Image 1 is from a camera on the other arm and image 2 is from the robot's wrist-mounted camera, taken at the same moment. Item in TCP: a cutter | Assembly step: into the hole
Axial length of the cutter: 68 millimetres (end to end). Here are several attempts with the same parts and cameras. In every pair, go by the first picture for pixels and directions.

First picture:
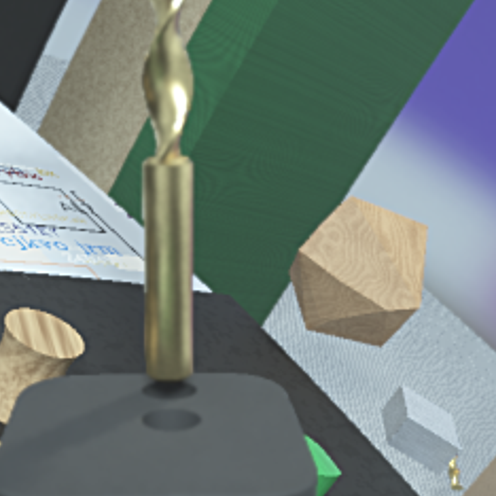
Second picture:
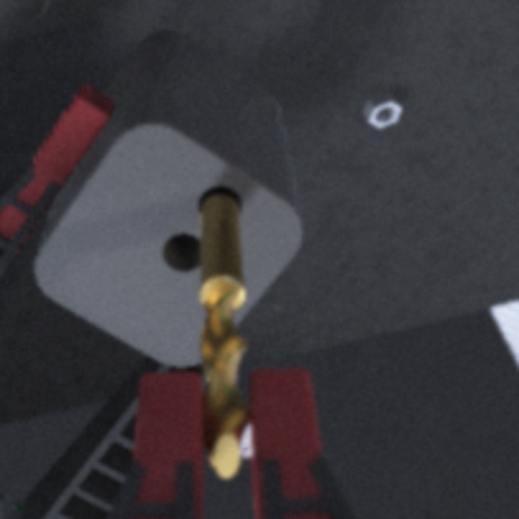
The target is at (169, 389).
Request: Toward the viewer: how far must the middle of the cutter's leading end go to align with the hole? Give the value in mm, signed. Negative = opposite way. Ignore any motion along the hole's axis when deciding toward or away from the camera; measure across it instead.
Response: 0.0
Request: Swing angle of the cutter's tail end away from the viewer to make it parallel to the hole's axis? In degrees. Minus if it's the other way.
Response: 0
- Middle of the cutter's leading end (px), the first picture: (169, 376)
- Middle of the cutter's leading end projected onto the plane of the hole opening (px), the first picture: (169, 389)

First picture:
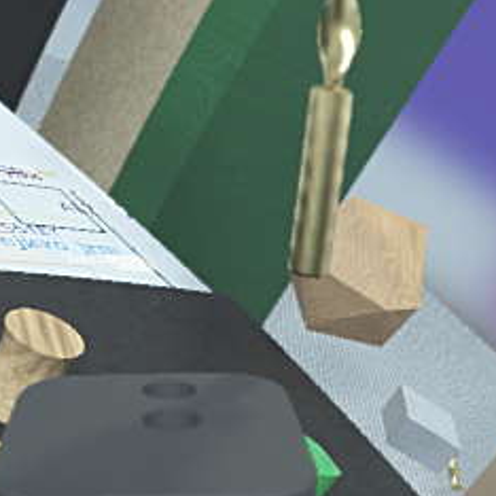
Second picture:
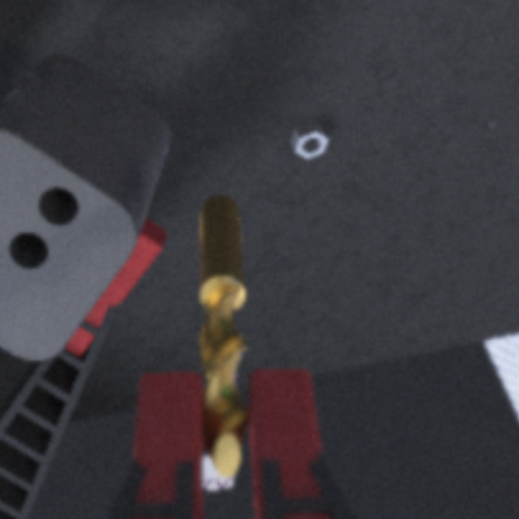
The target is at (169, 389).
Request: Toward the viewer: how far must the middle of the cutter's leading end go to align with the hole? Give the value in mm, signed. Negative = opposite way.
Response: 23.8
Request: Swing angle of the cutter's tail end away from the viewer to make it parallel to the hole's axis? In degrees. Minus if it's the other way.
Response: 0
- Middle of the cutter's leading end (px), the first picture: (307, 274)
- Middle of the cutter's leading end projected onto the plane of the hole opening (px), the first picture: (304, 345)

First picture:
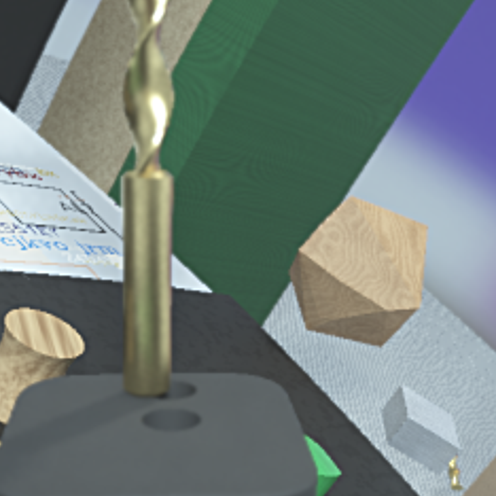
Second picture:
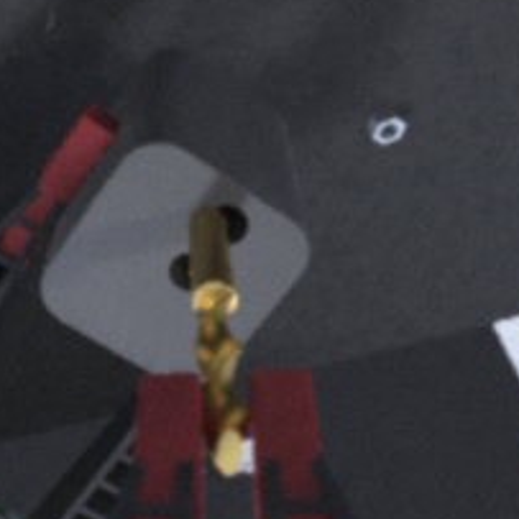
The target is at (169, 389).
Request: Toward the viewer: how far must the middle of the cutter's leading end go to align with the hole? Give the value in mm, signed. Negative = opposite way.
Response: -1.5
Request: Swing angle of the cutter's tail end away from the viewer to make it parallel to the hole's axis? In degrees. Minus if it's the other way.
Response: -3
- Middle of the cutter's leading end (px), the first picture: (146, 391)
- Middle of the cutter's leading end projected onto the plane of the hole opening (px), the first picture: (146, 393)

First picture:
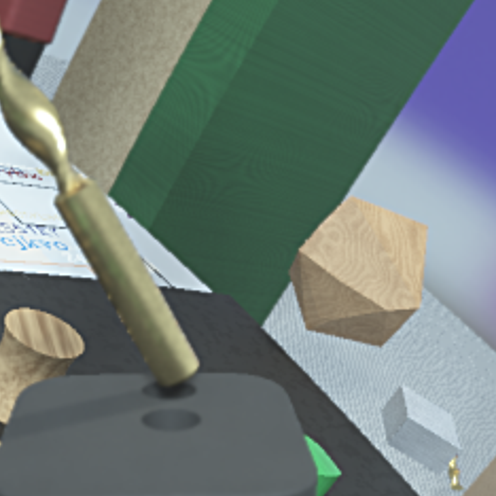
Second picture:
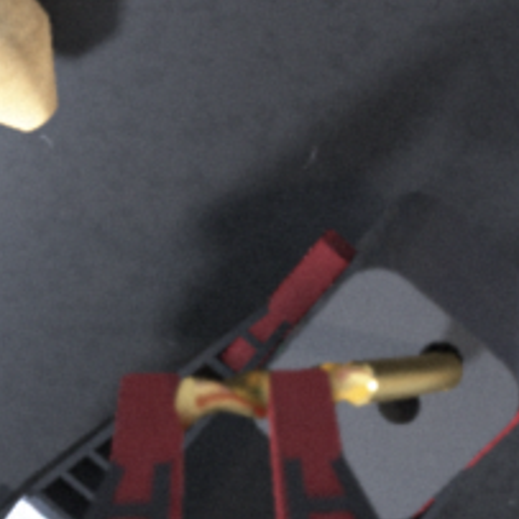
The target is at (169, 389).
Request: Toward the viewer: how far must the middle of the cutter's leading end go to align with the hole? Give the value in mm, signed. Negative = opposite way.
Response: 0.3
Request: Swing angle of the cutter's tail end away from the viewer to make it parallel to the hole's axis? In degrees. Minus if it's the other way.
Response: 3
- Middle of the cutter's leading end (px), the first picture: (180, 376)
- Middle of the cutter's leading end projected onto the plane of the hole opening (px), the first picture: (180, 389)

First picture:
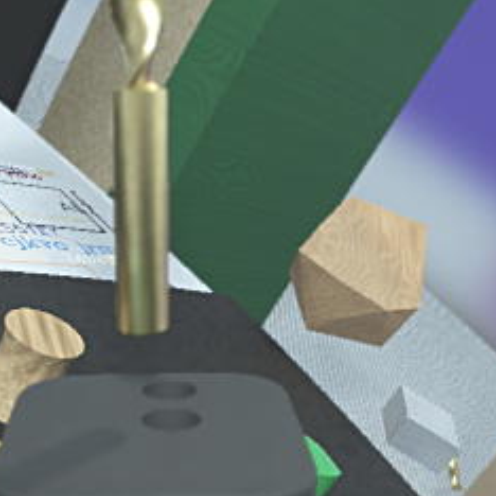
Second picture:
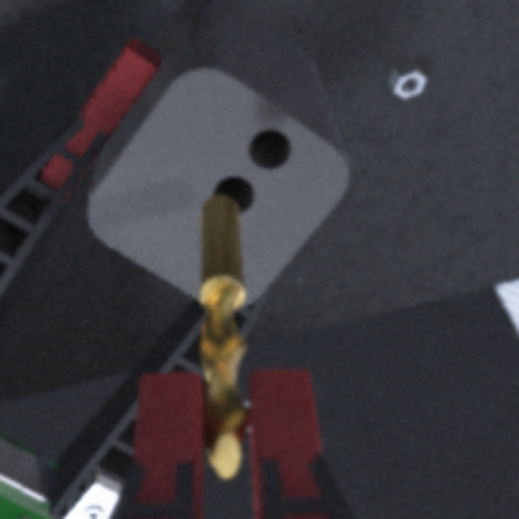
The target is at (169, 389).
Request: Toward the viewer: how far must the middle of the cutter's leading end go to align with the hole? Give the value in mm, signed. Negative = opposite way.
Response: -10.7
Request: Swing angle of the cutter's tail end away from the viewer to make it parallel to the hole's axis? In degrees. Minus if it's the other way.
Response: 0
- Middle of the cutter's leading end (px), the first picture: (142, 331)
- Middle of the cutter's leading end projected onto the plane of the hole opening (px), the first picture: (144, 418)
